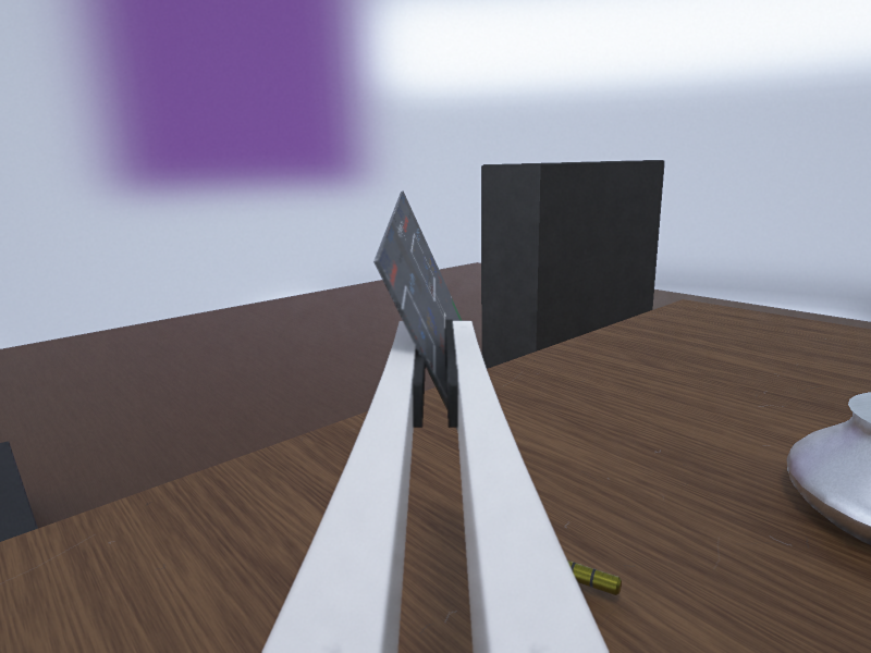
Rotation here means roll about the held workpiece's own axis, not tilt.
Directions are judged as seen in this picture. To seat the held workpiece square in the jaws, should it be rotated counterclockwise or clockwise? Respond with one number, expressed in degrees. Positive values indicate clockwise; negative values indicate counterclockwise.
24
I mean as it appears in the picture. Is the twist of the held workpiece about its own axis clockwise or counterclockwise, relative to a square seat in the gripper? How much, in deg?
counterclockwise, 24°
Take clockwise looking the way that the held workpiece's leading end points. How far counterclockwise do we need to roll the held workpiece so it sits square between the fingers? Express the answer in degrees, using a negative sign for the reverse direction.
-24
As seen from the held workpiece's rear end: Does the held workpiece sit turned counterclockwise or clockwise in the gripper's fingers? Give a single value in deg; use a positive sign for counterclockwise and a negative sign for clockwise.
24
